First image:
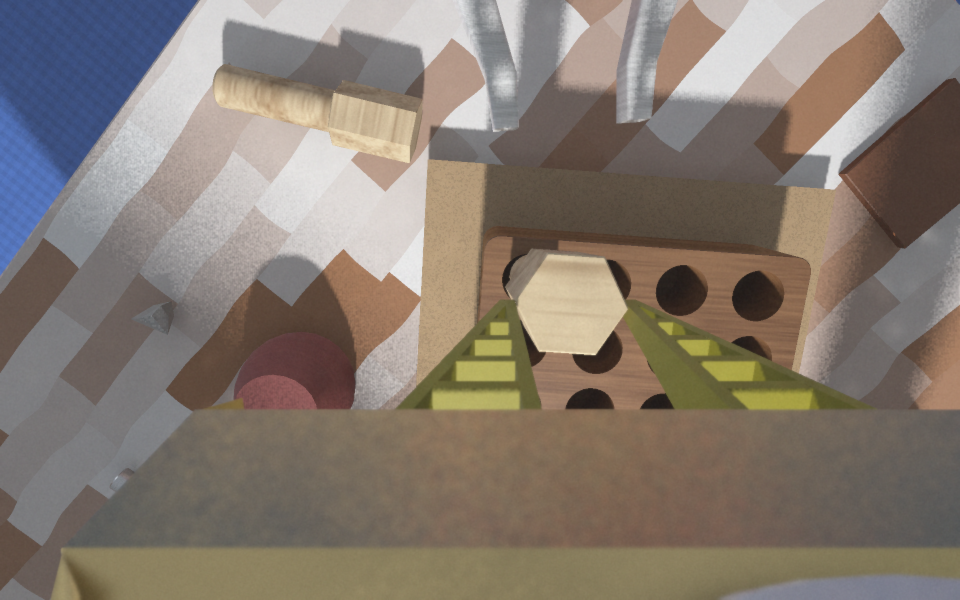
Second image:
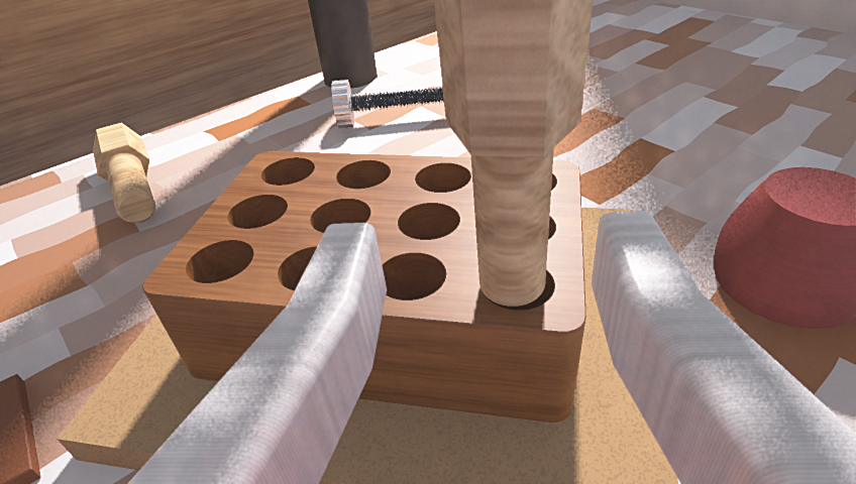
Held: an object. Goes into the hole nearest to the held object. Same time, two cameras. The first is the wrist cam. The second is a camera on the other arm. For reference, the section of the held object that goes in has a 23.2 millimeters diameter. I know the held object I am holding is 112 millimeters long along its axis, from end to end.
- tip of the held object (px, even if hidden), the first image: (532, 276)
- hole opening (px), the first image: (528, 279)
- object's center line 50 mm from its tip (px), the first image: (545, 286)
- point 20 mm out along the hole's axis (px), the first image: (531, 287)
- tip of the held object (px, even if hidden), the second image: (512, 284)
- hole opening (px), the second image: (517, 283)
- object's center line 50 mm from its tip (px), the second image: (511, 171)
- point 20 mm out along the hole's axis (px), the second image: (518, 240)
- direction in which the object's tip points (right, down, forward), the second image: [0.10, 0.72, 0.69]
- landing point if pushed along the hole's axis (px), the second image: (512, 286)
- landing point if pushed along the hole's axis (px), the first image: (532, 276)
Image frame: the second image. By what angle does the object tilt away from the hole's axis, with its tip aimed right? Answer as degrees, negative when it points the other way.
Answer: 1
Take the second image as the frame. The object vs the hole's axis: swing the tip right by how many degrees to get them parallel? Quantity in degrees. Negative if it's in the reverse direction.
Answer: -1
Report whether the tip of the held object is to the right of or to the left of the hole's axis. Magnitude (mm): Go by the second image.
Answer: left, 1.9 mm
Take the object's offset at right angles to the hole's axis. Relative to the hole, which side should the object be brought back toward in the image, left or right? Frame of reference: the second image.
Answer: Right
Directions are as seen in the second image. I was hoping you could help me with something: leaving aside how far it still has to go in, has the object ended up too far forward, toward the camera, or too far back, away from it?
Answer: forward
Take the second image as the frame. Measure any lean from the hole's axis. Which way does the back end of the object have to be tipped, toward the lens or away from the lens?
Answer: Away from the lens
